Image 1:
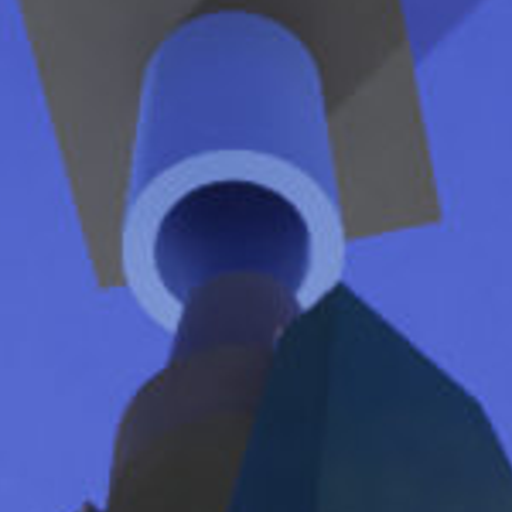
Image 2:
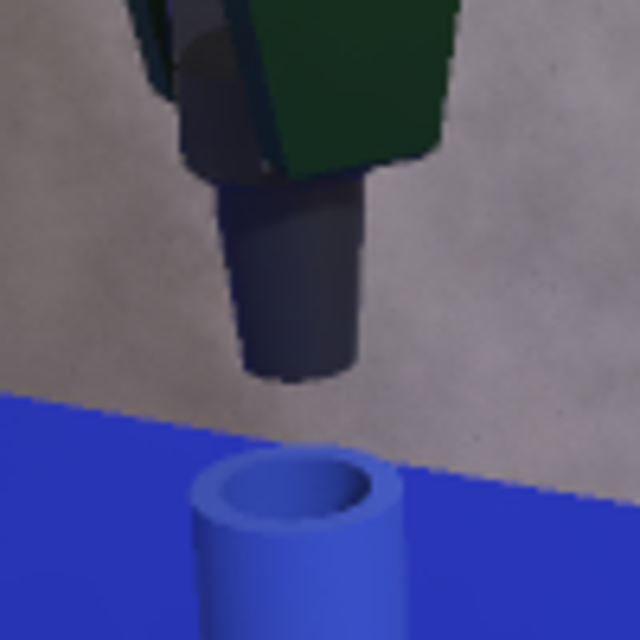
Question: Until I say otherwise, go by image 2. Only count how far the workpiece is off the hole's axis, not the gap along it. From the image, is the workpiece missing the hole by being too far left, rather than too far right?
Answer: No
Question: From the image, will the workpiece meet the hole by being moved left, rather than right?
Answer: Yes
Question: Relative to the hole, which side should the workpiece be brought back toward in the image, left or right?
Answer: Left
